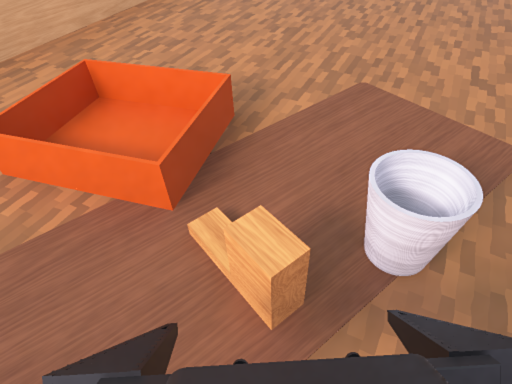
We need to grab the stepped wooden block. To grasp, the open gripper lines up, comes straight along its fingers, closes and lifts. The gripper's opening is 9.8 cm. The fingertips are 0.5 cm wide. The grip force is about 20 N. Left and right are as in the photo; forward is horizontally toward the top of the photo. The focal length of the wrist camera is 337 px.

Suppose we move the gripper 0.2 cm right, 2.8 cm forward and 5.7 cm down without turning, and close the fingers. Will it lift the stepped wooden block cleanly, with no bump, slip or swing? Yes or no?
No

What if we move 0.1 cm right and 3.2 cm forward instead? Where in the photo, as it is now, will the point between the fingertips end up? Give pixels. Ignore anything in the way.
(281, 264)

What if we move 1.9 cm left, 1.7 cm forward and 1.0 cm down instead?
(243, 300)

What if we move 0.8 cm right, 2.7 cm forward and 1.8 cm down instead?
(293, 288)

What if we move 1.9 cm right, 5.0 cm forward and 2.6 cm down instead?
(308, 261)

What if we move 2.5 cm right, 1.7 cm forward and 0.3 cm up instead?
(332, 284)
